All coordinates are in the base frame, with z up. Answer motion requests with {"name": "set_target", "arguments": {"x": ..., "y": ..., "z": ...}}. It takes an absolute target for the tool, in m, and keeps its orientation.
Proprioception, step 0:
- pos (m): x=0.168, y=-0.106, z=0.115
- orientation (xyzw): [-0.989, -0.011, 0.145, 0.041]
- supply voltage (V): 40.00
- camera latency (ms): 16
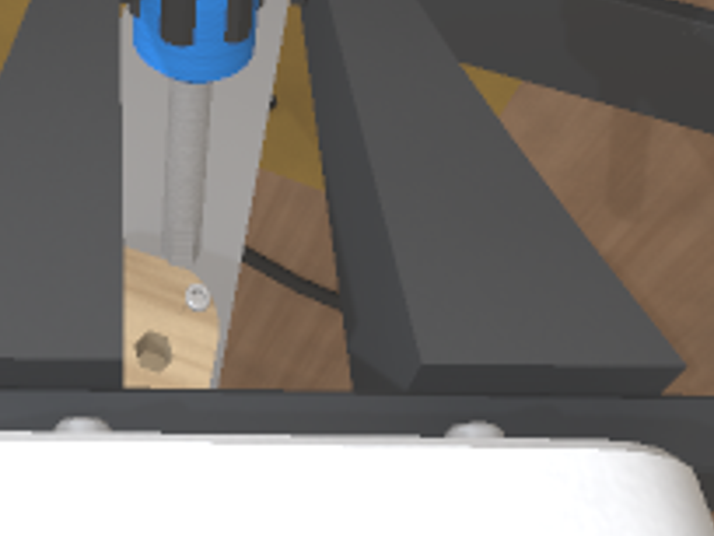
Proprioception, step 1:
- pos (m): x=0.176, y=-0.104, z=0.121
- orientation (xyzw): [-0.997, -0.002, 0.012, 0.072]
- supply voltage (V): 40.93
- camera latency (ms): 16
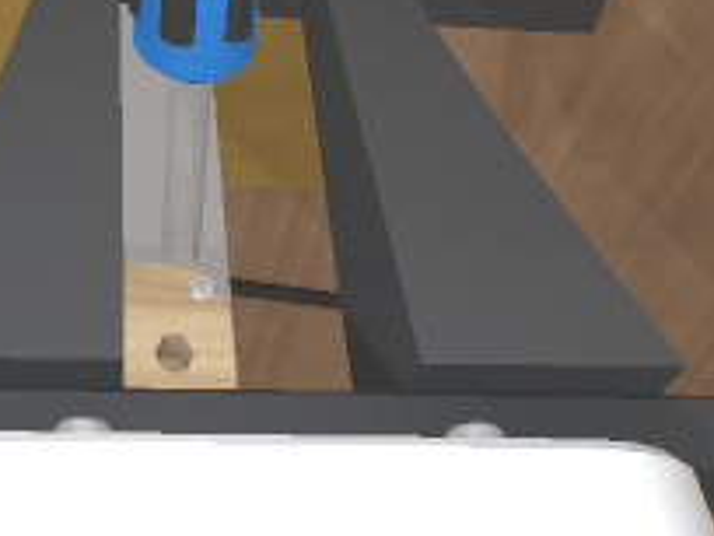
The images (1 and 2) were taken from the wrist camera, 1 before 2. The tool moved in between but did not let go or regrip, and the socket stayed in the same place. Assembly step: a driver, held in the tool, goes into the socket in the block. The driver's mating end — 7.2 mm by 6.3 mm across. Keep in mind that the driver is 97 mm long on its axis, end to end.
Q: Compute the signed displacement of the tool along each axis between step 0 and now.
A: x=0.008, y=0.002, z=0.006
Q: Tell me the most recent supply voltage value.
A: 40.93 V
